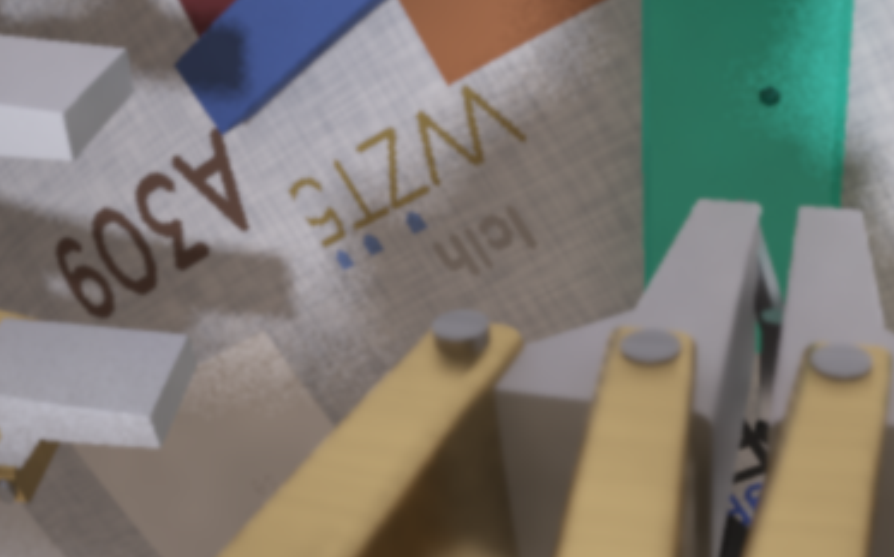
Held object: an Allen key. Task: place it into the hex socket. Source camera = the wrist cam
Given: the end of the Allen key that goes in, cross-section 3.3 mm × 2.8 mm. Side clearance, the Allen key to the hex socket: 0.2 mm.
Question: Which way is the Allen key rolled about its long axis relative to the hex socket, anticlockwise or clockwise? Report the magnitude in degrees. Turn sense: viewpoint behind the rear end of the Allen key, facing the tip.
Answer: Unclear from this view: probably between 23 degrees clockwise and 7 degrees anticlockwise. A closer look or another angle would help.
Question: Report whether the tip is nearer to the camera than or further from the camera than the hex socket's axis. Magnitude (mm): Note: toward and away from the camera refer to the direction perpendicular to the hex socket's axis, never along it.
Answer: 3.3 mm further
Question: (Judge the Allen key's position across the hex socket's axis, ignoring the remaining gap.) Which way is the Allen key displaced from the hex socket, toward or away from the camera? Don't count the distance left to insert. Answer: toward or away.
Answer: away
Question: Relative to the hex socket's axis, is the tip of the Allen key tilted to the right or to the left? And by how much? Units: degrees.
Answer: 12 degrees left
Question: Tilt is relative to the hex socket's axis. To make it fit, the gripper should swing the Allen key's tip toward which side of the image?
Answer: Right
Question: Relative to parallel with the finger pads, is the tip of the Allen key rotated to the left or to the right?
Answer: Left
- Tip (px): (741, 209)
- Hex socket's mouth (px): (769, 96)
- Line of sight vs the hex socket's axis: 18 degrees
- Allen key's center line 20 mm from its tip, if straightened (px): (721, 281)
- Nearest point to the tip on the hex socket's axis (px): (744, 185)
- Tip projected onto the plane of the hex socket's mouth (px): (767, 115)
